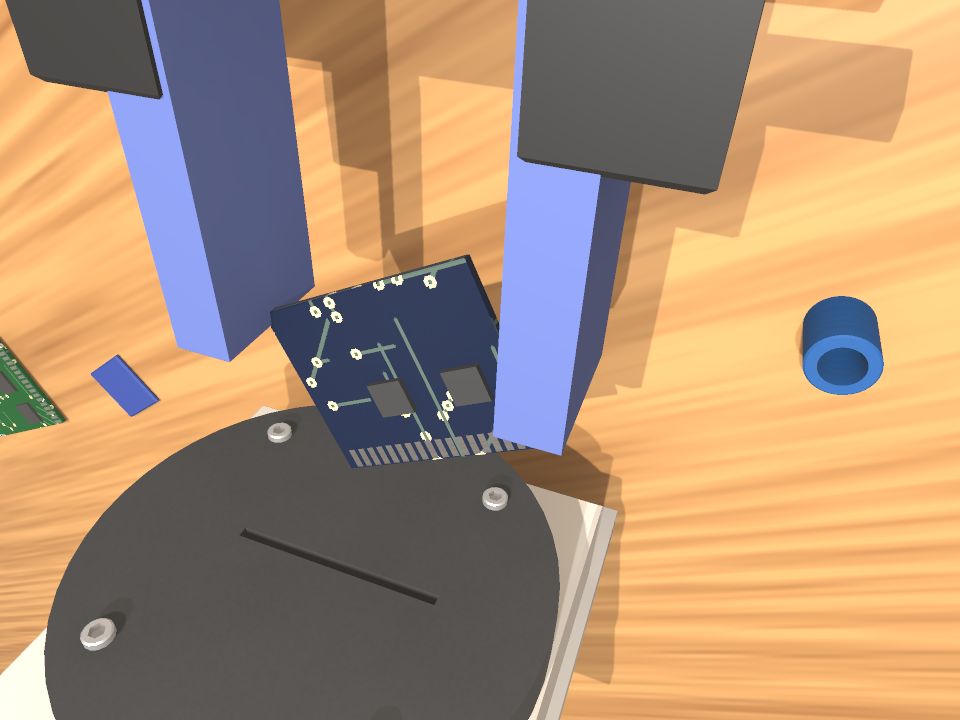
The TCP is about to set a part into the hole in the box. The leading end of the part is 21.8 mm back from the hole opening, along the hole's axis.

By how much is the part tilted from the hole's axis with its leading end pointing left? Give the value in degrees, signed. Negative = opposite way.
-22
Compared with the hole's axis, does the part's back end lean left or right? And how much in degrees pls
22° left
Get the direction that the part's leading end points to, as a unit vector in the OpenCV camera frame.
[0.38, 0.85, 0.37]
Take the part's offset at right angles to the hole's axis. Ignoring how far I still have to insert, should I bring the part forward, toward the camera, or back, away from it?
I should bring it forward.
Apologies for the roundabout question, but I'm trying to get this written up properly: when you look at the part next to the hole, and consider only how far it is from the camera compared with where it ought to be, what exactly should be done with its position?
Move it closer to the camera
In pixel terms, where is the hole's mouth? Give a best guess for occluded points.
[335, 564]
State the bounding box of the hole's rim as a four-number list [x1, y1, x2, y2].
[239, 527, 439, 605]
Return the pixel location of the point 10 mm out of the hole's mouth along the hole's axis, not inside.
[330, 527]
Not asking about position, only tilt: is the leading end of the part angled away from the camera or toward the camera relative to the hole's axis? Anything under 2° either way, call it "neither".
Toward
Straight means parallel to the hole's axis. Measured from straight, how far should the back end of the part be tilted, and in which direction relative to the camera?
17°, toward the camera
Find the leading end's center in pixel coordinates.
[443, 456]
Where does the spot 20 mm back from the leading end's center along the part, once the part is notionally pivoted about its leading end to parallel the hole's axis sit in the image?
[443, 358]
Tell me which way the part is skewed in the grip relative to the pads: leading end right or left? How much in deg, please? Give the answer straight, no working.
27° right
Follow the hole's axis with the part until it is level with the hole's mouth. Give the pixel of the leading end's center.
[443, 542]
